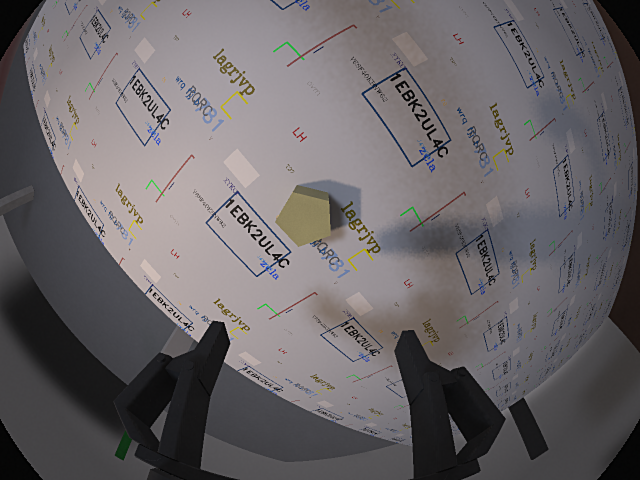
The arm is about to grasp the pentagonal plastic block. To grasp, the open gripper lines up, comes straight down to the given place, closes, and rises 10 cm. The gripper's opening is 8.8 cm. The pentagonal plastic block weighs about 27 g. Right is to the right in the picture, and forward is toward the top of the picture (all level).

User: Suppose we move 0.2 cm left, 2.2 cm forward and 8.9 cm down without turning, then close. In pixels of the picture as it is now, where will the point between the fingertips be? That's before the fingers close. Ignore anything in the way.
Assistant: [313, 231]

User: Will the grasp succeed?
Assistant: Yes

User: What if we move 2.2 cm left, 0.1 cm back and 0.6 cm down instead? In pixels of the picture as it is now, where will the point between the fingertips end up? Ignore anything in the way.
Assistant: [270, 333]

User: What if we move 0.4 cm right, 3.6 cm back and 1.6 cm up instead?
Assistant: [319, 402]
